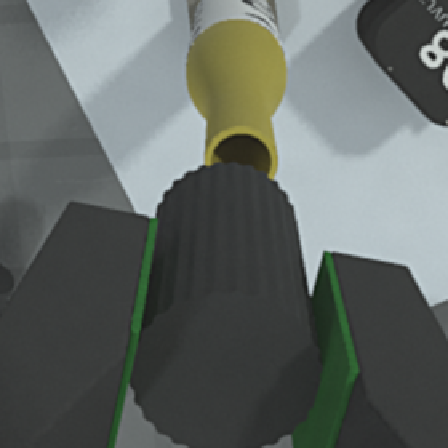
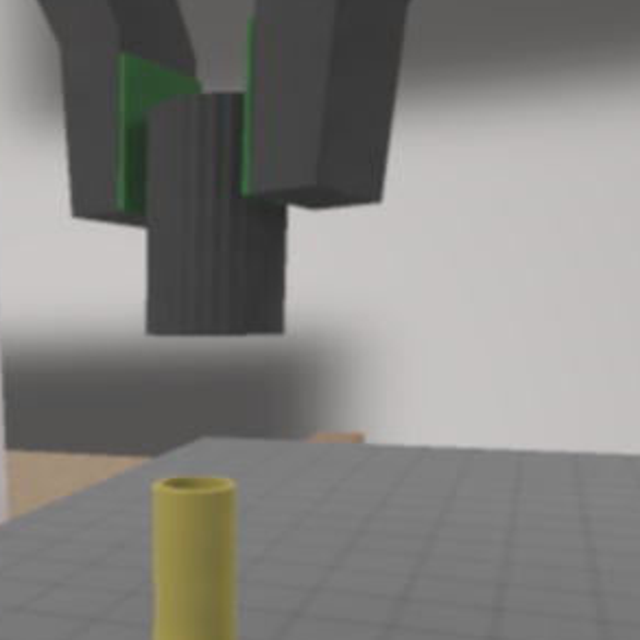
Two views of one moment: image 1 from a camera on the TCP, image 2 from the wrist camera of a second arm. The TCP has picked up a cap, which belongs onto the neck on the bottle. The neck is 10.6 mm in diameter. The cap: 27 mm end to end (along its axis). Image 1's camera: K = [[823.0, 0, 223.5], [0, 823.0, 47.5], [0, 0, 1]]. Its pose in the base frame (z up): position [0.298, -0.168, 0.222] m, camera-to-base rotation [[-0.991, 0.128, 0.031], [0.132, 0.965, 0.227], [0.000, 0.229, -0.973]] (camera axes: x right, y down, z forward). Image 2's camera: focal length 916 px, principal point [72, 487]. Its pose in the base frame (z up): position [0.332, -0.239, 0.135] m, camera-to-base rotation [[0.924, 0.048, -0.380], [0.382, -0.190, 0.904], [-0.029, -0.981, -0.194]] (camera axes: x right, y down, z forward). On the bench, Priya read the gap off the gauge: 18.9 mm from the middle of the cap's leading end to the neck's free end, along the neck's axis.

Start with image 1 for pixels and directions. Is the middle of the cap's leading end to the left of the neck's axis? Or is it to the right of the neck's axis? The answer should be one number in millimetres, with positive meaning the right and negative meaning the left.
-2.3
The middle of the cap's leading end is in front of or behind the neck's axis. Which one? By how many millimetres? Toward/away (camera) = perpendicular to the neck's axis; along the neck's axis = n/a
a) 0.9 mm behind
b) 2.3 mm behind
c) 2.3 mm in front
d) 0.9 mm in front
a
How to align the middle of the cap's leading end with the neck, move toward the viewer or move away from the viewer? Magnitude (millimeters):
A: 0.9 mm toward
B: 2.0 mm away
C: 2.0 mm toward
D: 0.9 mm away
A
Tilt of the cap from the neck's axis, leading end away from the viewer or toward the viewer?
toward
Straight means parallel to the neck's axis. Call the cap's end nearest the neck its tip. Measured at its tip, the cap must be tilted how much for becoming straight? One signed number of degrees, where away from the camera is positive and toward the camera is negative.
+3°
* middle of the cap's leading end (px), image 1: [225, 227]
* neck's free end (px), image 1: [241, 162]
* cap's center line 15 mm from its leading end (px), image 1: [225, 299]
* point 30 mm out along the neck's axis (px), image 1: [246, 265]
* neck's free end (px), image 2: [194, 483]
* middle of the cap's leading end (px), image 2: [214, 335]
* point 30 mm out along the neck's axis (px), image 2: [193, 244]
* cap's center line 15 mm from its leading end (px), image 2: [216, 211]
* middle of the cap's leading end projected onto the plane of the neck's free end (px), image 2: [213, 483]
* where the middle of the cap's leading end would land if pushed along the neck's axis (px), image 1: [225, 169]
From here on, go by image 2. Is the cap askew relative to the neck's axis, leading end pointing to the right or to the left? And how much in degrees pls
1° left
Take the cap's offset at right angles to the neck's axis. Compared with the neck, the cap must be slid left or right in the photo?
Left
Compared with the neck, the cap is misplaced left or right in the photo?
Right
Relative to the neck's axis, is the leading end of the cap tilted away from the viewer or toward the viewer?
toward
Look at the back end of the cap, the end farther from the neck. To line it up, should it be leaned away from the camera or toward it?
Toward it
